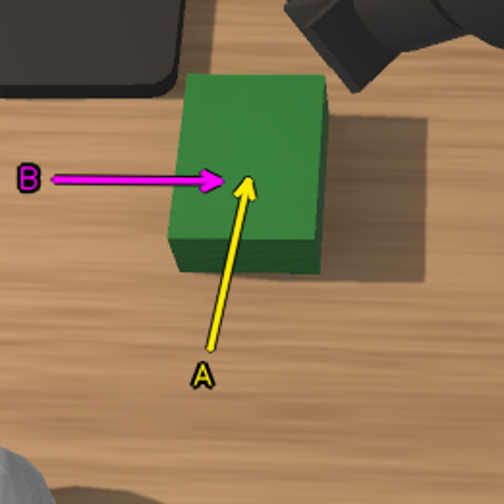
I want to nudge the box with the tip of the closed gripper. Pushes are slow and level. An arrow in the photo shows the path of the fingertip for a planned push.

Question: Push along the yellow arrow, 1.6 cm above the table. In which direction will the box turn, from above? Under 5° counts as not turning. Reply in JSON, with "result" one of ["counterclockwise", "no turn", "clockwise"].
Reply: {"result": "no turn"}
